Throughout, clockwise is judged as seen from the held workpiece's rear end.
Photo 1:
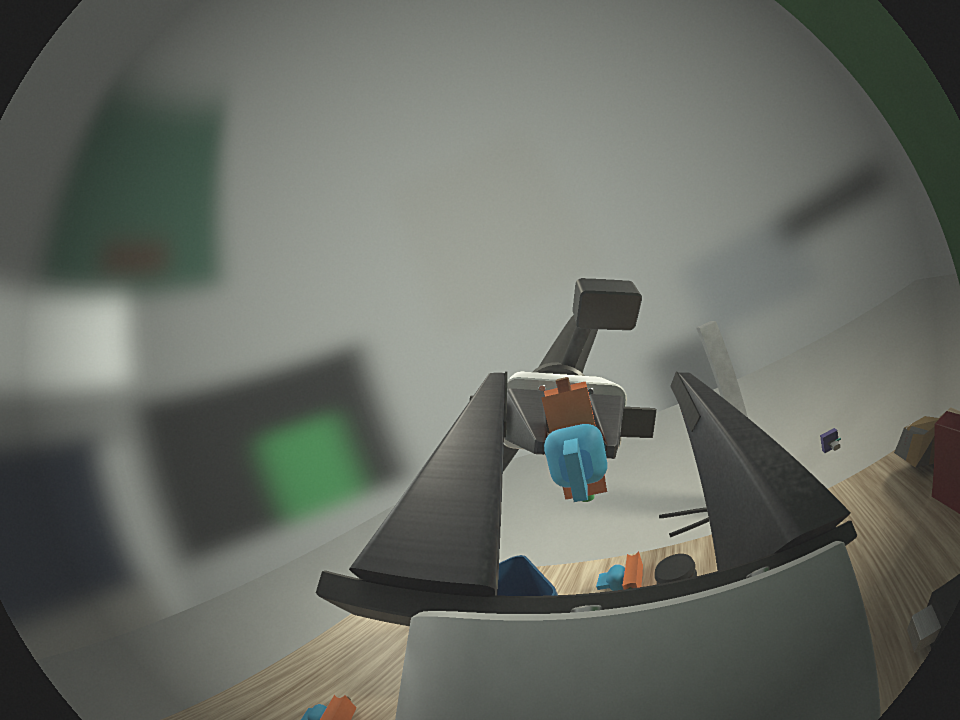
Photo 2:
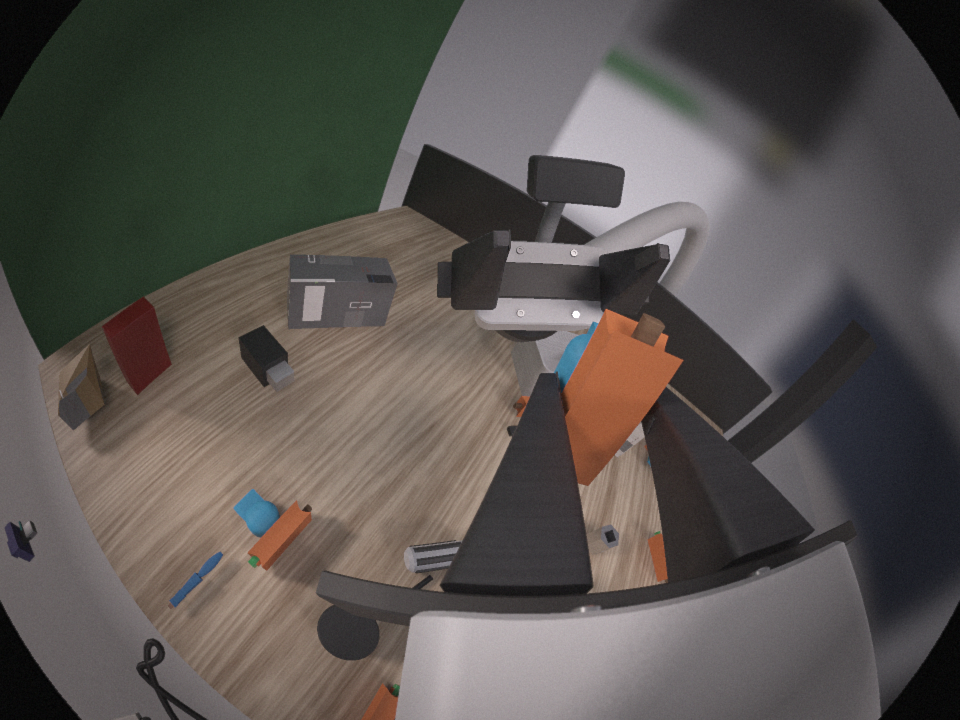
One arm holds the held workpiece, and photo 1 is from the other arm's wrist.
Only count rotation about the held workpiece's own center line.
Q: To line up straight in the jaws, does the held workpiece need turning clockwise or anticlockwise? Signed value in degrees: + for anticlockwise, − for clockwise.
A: 19

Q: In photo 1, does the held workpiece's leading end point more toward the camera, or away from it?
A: Toward
